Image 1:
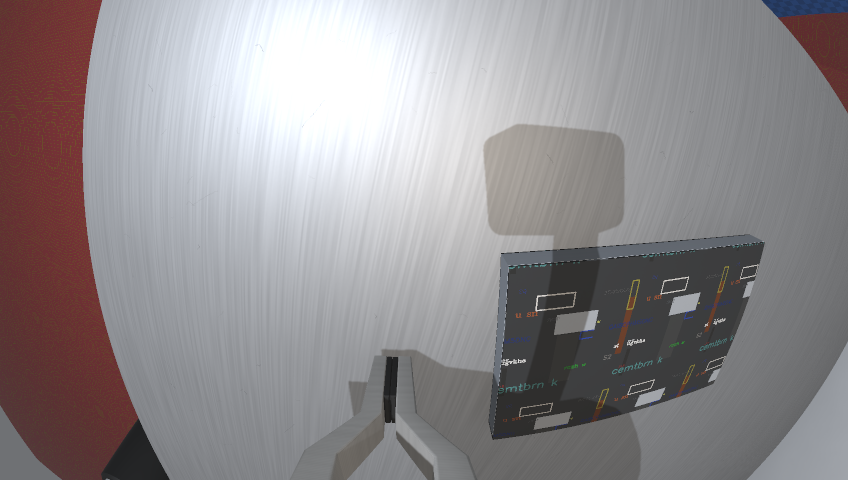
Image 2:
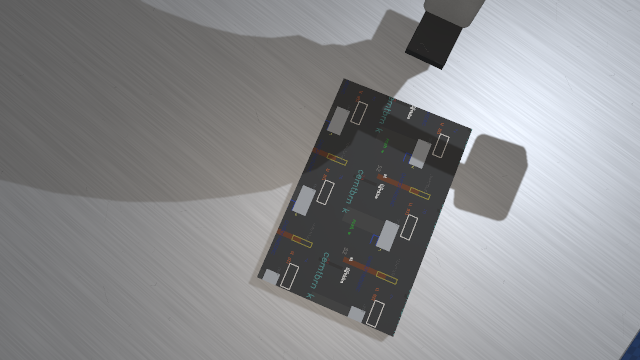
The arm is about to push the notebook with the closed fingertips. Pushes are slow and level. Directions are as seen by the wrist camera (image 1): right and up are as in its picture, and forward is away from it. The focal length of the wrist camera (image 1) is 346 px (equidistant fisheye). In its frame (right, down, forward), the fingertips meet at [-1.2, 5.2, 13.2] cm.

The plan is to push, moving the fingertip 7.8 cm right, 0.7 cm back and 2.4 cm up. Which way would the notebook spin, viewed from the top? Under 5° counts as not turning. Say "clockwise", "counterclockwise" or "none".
clockwise

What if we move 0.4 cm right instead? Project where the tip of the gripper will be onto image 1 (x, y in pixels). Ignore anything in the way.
[402, 370]
